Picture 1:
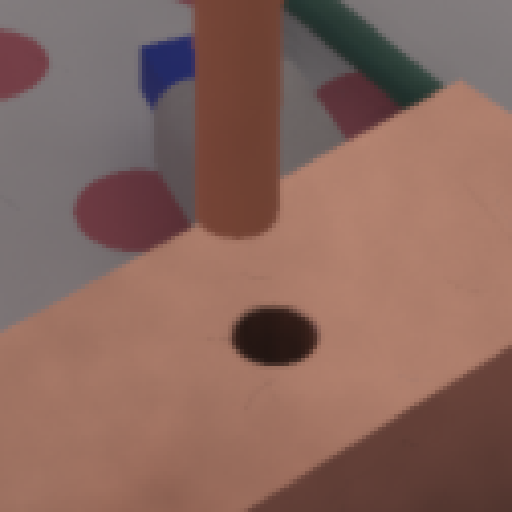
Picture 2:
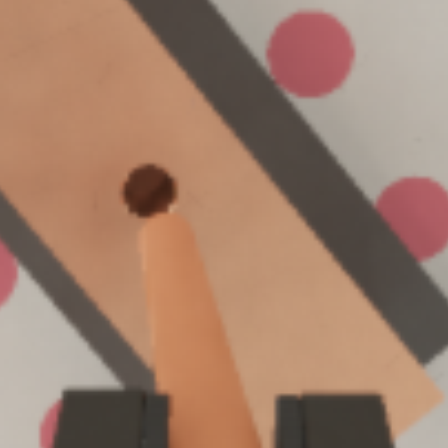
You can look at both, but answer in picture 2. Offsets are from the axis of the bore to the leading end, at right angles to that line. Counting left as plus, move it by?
1.5 mm

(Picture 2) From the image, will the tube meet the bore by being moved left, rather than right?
Yes

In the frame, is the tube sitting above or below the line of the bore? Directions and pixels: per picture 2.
Below

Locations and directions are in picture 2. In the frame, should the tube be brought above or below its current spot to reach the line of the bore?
Above

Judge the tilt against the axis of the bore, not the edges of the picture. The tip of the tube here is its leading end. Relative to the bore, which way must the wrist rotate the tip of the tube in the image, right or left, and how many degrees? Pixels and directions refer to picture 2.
Left, 2 degrees

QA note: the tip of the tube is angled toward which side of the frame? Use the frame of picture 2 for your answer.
Right

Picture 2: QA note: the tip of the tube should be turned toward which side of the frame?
Left
